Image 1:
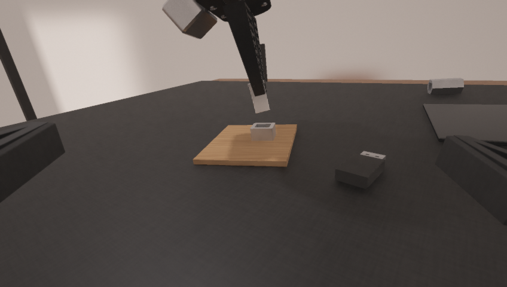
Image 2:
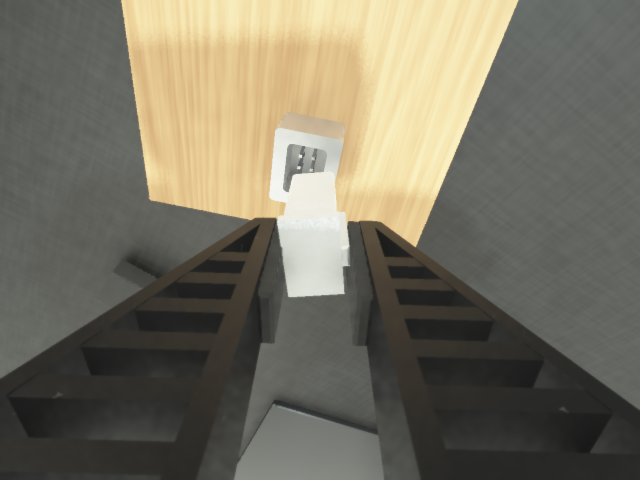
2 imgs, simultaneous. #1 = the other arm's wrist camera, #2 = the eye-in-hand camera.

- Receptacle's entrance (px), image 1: x=262, y=125
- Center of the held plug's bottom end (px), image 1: x=262, y=111
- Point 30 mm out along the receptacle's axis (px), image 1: x=259, y=89
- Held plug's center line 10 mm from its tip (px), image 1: x=259, y=99
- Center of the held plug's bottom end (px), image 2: x=315, y=200
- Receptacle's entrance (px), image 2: x=304, y=171
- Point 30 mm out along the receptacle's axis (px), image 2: x=278, y=252
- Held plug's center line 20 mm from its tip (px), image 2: x=313, y=246
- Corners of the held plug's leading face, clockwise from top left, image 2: x=292, y=174, x=333, y=170, x=337, y=224, x=298, y=227
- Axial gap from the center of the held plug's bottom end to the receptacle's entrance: 11.3 mm
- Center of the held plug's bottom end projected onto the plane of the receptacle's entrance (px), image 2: x=321, y=175
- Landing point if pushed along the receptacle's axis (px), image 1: x=263, y=124
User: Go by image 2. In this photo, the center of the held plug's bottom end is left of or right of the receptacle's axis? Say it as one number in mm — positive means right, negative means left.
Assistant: 4.1
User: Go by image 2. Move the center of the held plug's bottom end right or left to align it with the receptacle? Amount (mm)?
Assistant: Left, 4.1 mm
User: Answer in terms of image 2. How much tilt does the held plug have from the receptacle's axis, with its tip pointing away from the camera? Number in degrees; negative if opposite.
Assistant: 10
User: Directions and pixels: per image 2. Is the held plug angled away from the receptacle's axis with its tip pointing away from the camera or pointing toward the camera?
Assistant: Away
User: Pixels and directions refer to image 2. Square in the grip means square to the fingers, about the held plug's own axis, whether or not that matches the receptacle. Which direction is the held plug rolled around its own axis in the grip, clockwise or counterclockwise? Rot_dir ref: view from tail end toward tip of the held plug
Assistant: Counterclockwise
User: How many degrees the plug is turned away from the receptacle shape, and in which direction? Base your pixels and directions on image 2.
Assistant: 14° counterclockwise
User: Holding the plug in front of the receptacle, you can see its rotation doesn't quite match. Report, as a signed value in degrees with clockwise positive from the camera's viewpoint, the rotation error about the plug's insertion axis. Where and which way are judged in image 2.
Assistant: -14 degrees
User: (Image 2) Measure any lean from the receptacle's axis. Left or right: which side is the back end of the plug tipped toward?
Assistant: Right
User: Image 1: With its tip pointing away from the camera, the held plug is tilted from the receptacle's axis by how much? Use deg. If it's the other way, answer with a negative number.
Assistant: -6
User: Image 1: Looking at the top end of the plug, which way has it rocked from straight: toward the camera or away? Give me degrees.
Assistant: Away from the camera, 6°
